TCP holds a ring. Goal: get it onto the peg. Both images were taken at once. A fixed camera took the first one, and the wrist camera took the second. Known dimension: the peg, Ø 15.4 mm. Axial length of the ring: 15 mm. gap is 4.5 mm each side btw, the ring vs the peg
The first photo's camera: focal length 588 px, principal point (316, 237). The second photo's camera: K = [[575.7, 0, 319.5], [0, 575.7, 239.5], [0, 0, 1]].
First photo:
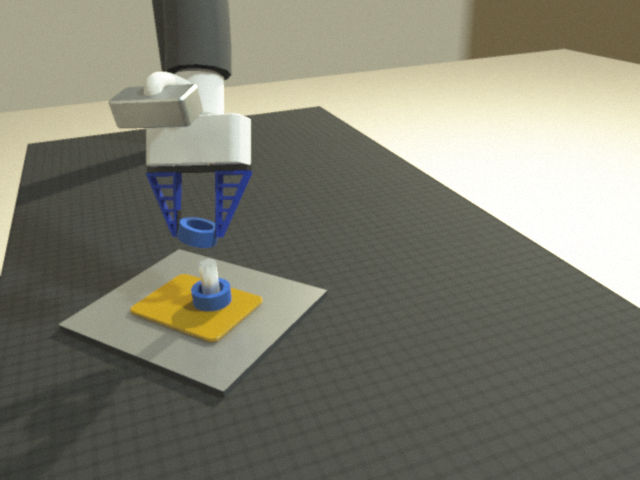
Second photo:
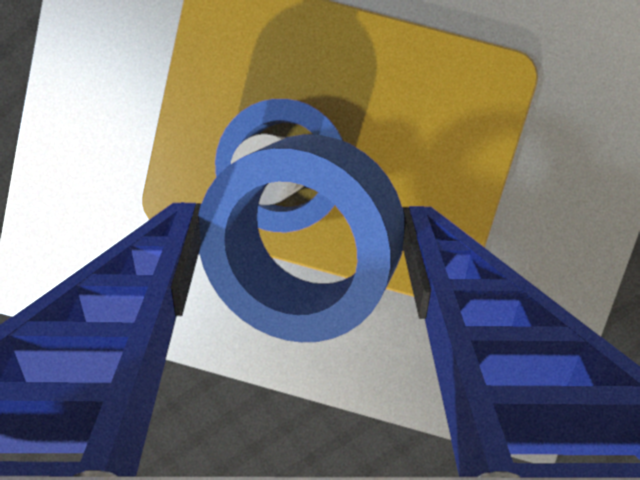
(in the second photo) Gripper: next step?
Tilt the ring's back end 14 degrees right and 11 degrees up in the image, pivoting on its leading end. Shift the ring 12.5 mm left and 10.1 mm up in the image. Then guide it straight on.
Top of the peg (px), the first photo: (207, 262)
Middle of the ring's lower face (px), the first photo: (197, 239)
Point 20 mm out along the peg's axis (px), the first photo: (204, 243)
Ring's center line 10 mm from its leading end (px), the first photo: (199, 229)
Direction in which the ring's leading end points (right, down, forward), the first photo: [-0.25, 0.91, 0.33]
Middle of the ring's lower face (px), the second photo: (315, 225)
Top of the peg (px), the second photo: (264, 169)
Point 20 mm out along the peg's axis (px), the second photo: (247, 173)
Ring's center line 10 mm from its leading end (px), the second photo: (297, 242)
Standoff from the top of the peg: 16.8 mm
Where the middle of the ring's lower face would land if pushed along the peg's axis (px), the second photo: (321, 215)
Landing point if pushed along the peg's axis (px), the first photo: (199, 256)

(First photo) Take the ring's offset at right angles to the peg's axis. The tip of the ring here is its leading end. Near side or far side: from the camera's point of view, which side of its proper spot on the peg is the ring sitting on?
Far side

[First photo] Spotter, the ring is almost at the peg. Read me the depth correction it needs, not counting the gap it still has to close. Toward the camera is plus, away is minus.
+14.9 mm
